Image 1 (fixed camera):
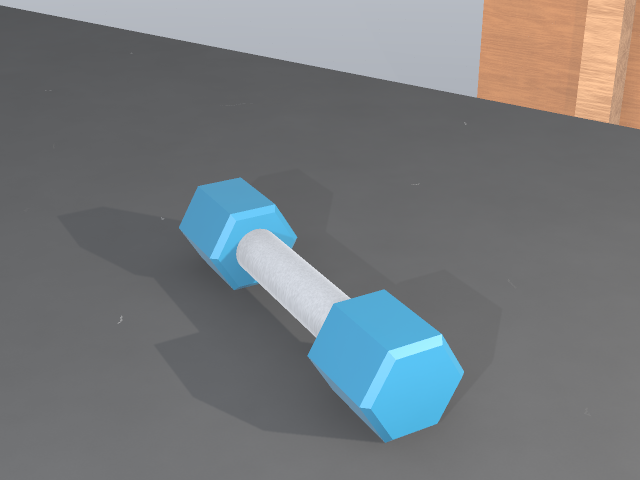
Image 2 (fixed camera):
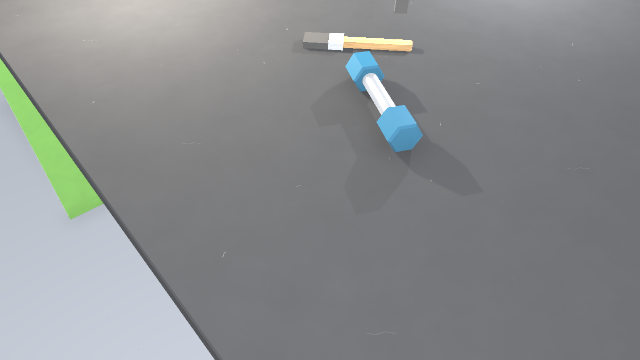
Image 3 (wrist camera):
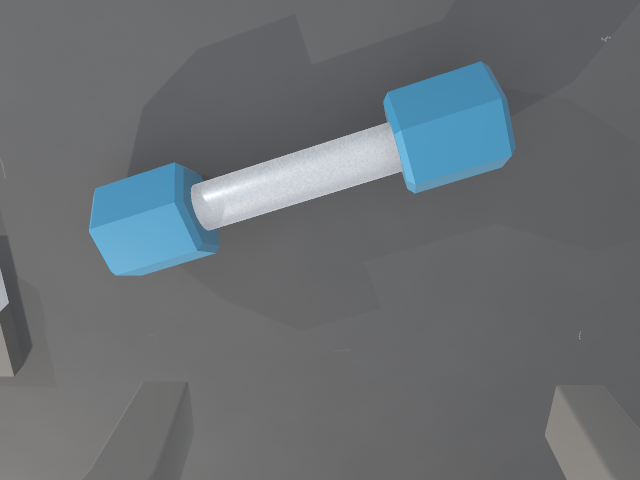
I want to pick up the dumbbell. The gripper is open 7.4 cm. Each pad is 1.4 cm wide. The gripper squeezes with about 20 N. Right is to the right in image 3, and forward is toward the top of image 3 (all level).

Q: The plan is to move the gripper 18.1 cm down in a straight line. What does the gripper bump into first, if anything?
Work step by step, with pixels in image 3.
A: Path of the gripper's tip: [370, 410] to [343, 159]
Height above the table: 18.6 cm to 0.6 cm
After 14.2 cm, a finger hits the dumbbell at [452, 171].
Answer: The dumbbell
